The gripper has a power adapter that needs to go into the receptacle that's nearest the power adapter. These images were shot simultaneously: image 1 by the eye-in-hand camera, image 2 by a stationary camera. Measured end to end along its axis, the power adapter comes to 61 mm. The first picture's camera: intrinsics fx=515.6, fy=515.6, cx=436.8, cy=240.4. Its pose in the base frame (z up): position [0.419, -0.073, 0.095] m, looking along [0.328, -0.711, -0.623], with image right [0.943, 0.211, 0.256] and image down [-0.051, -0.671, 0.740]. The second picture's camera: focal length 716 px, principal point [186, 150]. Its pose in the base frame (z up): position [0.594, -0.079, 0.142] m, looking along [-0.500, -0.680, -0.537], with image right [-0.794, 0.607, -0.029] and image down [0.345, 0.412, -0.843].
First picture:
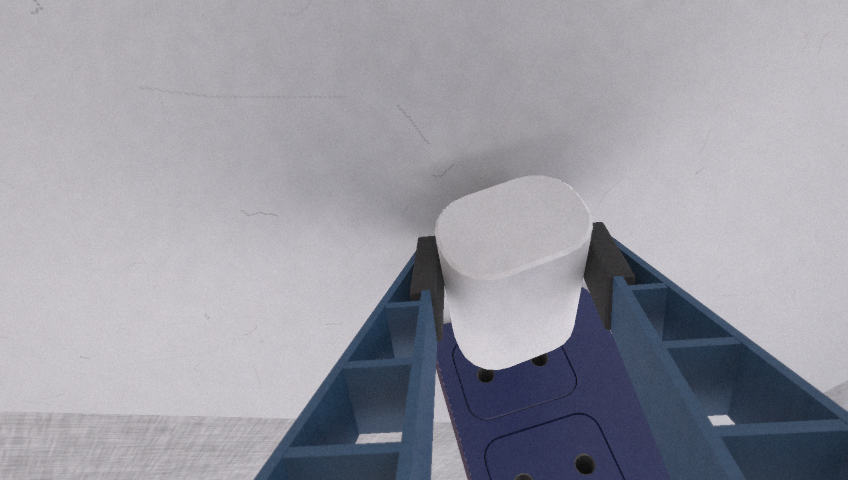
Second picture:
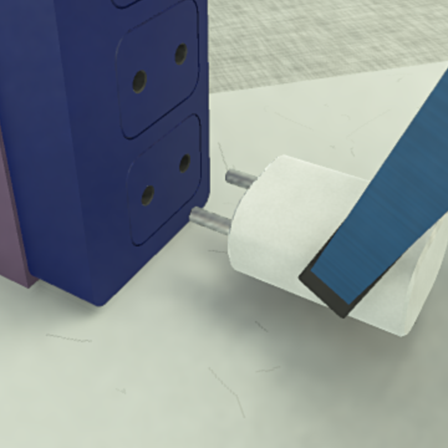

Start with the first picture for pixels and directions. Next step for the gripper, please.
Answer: Twist the power adapter 5° clockwise, as seen from its rear end. Then guide it straight in.

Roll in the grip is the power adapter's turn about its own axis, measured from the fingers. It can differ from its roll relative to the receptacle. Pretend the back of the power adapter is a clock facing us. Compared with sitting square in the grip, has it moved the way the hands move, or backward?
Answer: It has moved backward, 19°.

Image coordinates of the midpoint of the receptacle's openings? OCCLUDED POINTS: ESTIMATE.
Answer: [512, 366]

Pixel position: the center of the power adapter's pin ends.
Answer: [512, 346]

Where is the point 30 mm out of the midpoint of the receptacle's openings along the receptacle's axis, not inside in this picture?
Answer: [512, 322]

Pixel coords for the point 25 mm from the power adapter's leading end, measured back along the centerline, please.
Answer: [512, 305]

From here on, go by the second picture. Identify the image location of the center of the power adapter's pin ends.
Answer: [210, 193]

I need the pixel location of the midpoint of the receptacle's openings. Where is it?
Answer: [167, 178]

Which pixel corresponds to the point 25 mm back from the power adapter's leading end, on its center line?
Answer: [292, 222]

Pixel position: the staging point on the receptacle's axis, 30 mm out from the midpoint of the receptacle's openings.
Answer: [259, 211]

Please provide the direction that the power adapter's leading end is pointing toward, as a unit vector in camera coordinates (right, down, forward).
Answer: [-0.84, -0.27, 0.48]

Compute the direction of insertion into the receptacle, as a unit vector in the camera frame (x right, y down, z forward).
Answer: [-0.84, -0.27, 0.47]

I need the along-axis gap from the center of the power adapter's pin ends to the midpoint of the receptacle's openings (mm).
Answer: 14.8

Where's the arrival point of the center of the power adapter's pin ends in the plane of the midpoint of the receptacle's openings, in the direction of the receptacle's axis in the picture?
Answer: [167, 178]

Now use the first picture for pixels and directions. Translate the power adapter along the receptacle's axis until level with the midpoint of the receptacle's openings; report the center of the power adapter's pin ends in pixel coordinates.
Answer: [512, 366]

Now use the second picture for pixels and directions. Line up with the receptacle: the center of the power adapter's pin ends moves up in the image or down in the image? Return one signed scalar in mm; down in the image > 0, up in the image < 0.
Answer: 0.1
